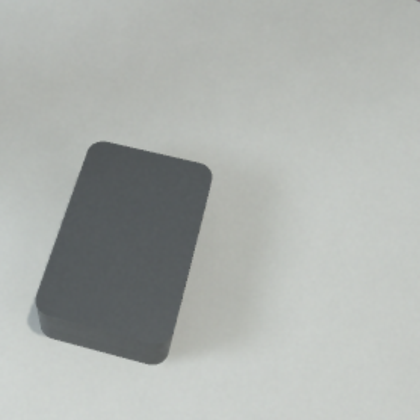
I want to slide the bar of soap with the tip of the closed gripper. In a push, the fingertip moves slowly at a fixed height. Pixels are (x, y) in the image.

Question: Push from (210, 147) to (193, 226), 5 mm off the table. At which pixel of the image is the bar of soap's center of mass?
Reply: (126, 249)

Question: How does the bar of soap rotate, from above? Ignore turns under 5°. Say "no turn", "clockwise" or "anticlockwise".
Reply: clockwise
